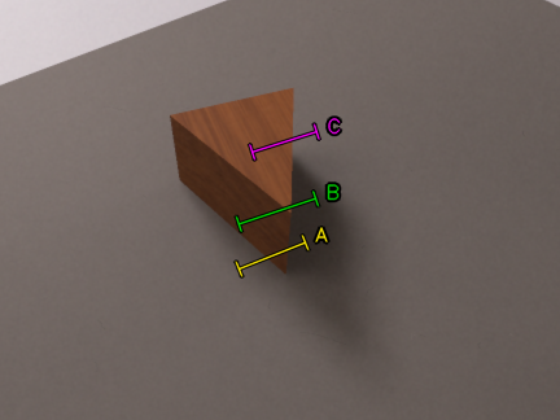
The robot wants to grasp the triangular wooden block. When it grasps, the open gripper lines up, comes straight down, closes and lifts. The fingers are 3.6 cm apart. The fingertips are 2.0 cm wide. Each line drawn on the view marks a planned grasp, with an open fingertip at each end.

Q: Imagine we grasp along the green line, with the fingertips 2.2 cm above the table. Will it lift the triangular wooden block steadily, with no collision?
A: Yes
